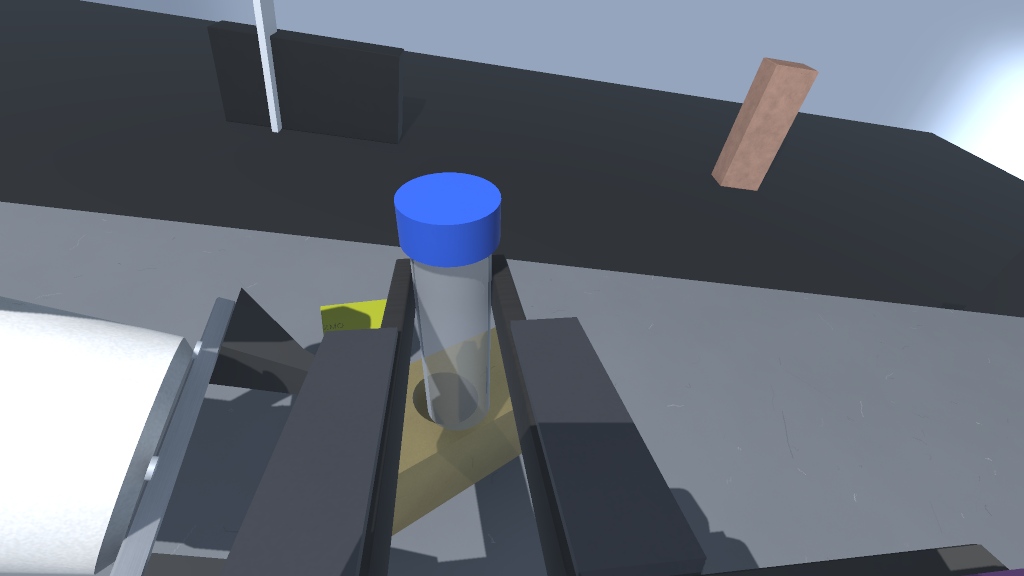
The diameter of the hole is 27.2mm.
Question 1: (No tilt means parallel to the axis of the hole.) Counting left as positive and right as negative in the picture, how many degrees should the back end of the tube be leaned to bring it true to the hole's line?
-7°
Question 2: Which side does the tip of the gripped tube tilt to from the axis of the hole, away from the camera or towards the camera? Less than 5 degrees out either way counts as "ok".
ok
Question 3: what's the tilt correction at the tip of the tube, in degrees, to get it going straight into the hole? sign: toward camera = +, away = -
+2°
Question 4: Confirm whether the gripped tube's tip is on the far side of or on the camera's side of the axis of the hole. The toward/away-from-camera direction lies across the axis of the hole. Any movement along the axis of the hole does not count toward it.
Camera's side
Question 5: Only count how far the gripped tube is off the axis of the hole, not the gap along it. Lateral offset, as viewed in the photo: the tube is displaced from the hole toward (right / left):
Right
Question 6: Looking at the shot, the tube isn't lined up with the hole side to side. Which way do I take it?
Left
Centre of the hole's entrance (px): [445, 397]
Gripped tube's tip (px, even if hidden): [458, 405]
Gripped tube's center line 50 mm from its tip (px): [453, 309]
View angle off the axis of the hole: 39 degrees
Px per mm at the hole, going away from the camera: 1.9
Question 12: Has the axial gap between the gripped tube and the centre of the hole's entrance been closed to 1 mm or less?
No
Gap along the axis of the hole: 9 mm
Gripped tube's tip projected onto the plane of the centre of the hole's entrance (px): [456, 419]
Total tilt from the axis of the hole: 7 degrees
